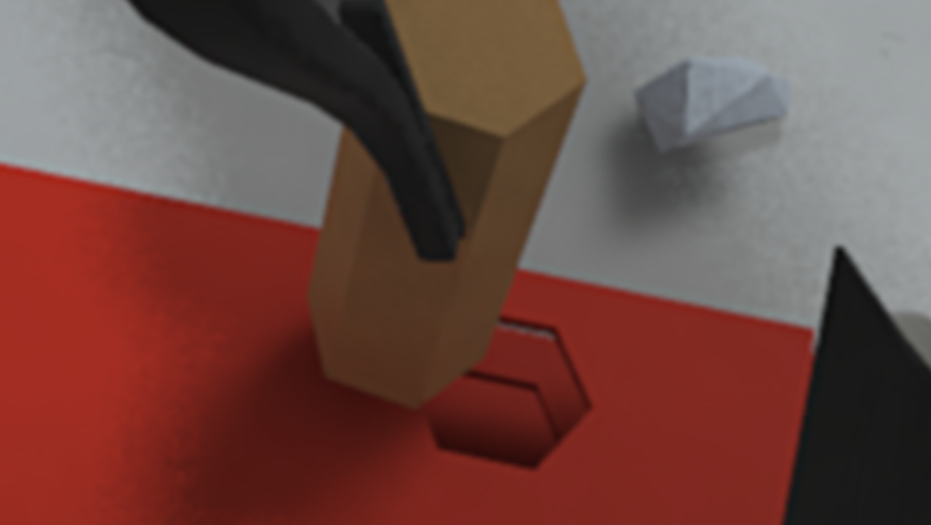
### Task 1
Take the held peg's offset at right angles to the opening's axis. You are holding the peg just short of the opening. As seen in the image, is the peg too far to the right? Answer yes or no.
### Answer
No
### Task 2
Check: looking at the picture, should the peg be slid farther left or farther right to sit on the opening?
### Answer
Farther right
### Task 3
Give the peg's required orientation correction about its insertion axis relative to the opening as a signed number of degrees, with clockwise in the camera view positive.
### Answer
-7°
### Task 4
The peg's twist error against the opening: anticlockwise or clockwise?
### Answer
The twist error is clockwise.
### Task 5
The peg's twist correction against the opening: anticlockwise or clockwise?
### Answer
The twist correction is anticlockwise.
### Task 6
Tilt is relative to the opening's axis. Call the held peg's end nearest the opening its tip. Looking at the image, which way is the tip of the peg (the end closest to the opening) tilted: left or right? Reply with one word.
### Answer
left
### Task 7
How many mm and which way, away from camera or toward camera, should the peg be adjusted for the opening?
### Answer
1.4 mm toward the camera.
